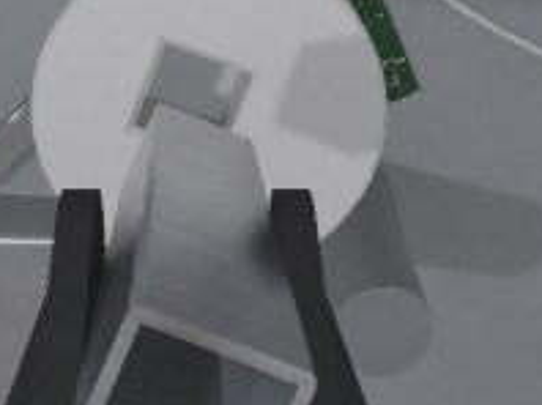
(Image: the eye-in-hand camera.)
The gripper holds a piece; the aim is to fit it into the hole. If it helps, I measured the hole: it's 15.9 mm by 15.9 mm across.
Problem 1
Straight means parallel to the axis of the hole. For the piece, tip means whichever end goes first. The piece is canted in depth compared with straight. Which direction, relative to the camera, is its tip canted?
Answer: Away from the camera
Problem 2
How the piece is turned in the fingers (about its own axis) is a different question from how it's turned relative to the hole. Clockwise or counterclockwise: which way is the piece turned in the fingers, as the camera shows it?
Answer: clockwise
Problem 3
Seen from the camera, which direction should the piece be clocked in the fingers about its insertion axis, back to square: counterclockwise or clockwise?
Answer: counterclockwise
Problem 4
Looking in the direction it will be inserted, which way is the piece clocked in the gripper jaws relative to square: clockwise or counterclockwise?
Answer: Clockwise
